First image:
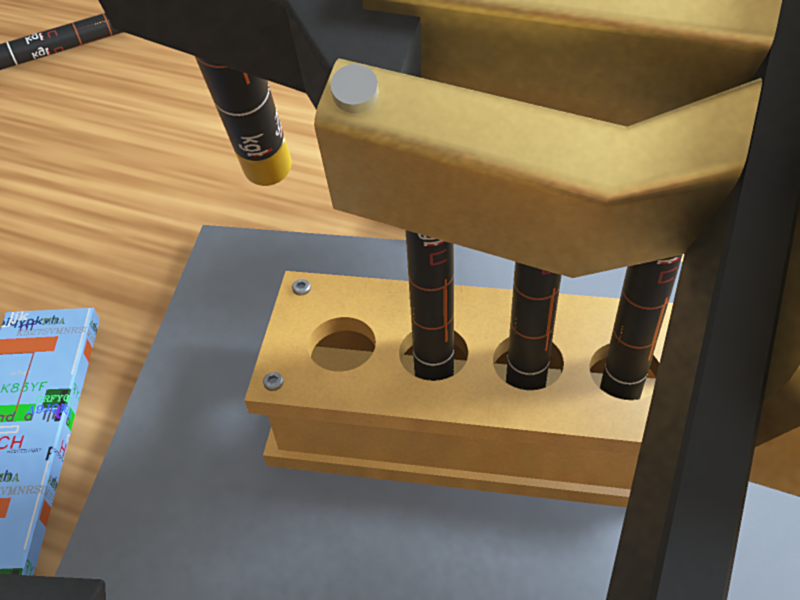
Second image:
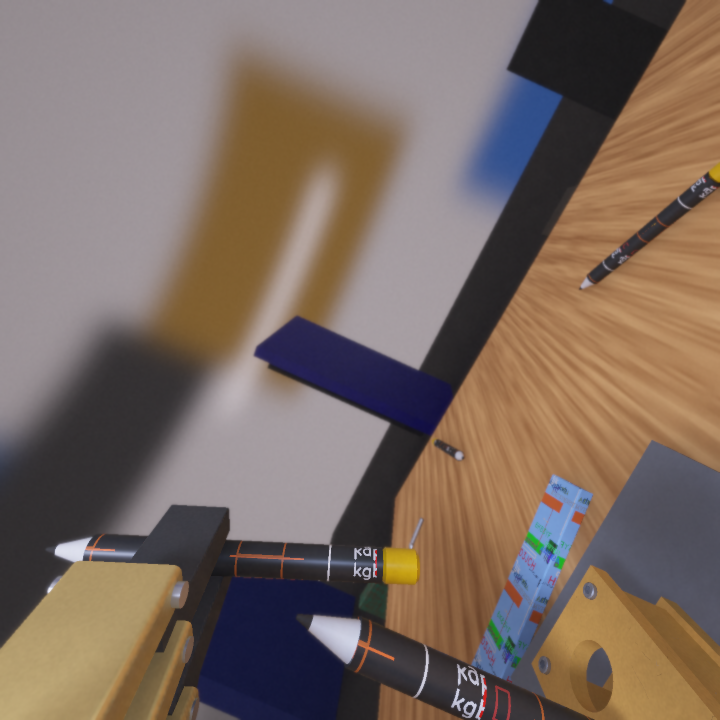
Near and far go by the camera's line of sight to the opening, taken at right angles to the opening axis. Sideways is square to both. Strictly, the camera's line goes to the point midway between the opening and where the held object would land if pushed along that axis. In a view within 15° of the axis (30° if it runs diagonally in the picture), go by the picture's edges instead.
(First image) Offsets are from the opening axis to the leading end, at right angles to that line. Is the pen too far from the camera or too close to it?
Too far from the camera, by 5.7 mm.

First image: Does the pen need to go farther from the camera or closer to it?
Closer to the camera, by 5.7 mm.

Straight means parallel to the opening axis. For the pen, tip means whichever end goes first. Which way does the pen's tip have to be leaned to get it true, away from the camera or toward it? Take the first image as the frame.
Toward

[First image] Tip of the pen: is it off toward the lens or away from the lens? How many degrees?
Away from the lens, 20.4°

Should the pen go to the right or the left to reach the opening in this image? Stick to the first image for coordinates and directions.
The right

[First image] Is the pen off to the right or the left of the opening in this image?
The left
